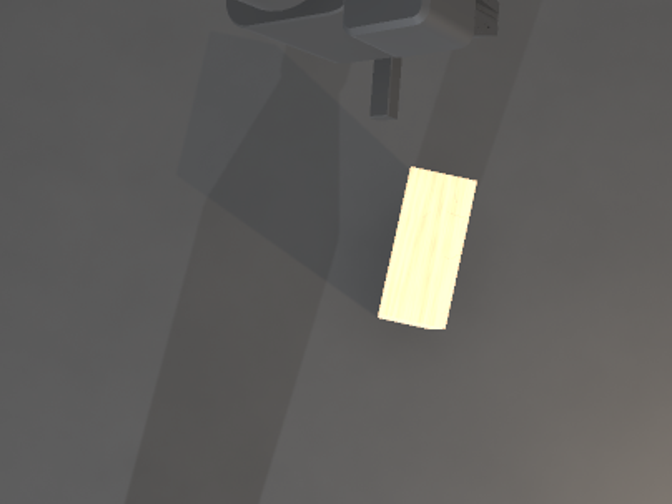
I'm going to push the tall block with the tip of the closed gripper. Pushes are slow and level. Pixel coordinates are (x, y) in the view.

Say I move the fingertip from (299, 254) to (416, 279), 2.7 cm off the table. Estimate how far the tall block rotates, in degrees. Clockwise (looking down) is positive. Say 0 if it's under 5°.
-26
